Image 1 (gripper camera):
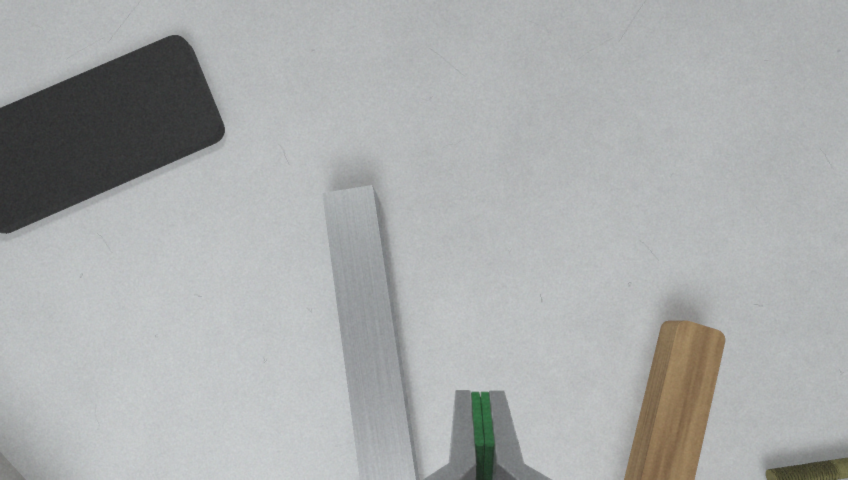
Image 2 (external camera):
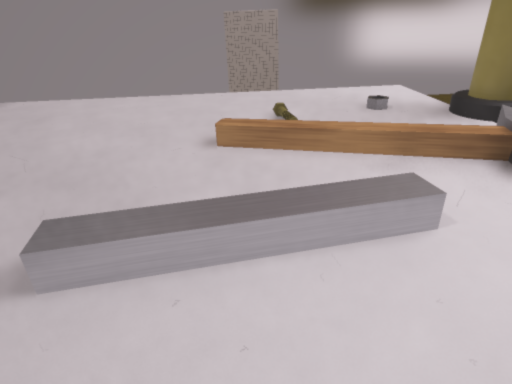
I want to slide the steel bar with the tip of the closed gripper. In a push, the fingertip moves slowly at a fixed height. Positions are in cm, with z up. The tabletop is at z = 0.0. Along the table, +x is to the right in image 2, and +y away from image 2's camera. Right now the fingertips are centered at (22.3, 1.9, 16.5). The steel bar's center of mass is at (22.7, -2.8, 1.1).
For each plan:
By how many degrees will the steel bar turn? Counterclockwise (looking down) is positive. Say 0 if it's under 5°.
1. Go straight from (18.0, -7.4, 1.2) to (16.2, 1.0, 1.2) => -37
